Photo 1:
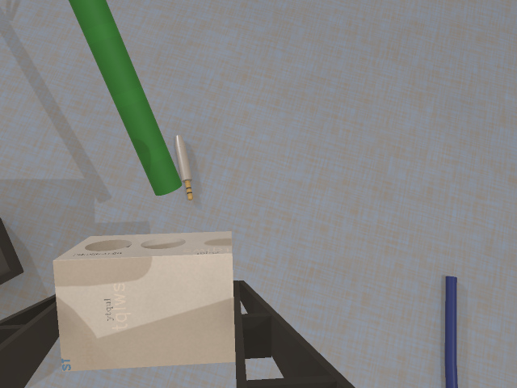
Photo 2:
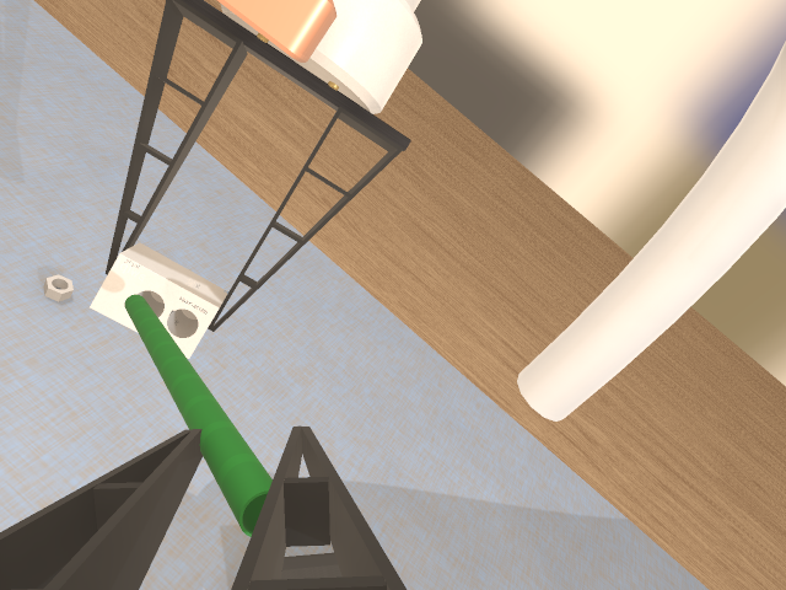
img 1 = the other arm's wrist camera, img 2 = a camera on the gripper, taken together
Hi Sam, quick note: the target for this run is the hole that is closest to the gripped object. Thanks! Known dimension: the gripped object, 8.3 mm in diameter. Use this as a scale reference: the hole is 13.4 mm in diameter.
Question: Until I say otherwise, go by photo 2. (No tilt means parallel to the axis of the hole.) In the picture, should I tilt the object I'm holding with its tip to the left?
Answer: No
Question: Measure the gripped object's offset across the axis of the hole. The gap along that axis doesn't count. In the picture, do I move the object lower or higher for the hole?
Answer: Move it lower in the picture.
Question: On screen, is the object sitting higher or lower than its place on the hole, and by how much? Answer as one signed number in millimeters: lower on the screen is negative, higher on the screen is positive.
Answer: +4.8 mm
